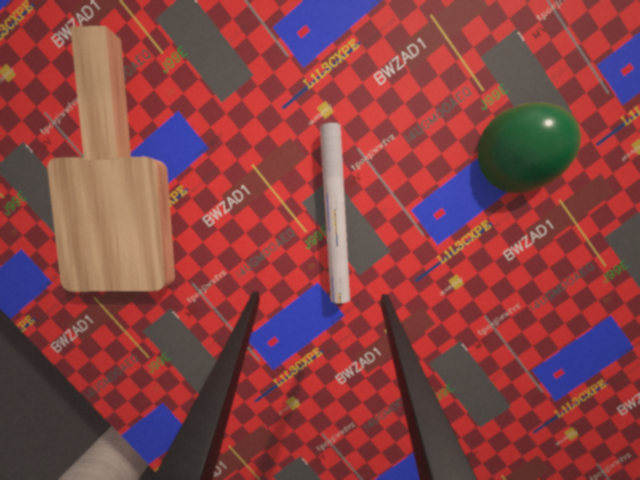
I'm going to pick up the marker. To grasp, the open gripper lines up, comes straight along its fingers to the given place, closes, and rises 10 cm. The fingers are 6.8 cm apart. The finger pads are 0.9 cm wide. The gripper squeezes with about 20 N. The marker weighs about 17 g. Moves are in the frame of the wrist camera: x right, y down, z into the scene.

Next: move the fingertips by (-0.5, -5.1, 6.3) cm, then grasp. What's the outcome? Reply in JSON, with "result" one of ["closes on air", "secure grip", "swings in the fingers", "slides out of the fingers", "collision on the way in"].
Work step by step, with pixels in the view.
Open fingertips: (272, 215) and (355, 216)
Their height above the table: 0.7 cm
Way in: clear.
The fingers overlap it by 1.3 cm from their tips.
Width at the pads: 1.5 cm
Once gripped, the pads press on it head-on.
Weight: about 17 g
Center of mass: (335, 215)
The pads can hold that.
Answer: {"result": "secure grip"}

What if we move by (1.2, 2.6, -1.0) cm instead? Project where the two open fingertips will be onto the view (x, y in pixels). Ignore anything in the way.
(277, 350) and (408, 353)

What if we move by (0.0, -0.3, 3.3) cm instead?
(271, 280) and (368, 282)

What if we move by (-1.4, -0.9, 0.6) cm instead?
(237, 277) and (354, 279)

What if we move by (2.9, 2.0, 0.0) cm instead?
(311, 331) and (432, 333)
